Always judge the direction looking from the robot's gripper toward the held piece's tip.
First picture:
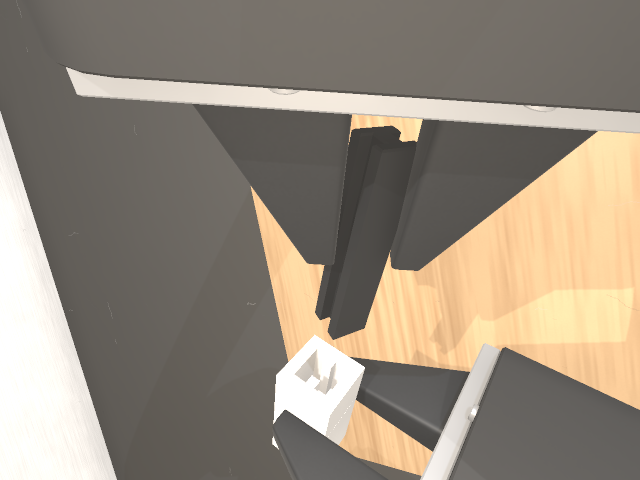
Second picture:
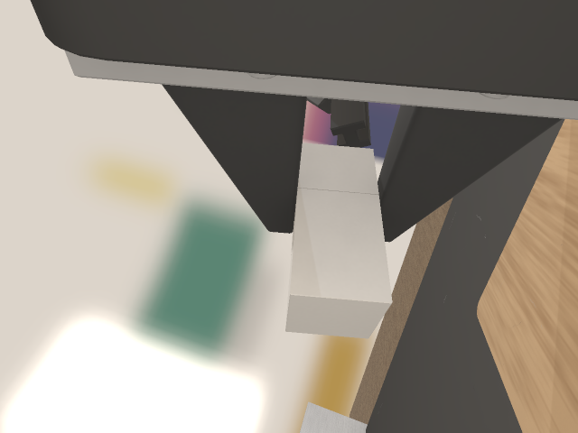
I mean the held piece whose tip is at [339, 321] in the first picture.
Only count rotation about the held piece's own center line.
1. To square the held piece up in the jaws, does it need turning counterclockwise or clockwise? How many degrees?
Clockwise, 31°

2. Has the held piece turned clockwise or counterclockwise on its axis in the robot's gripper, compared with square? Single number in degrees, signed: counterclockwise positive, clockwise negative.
31

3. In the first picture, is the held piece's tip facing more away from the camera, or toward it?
Away
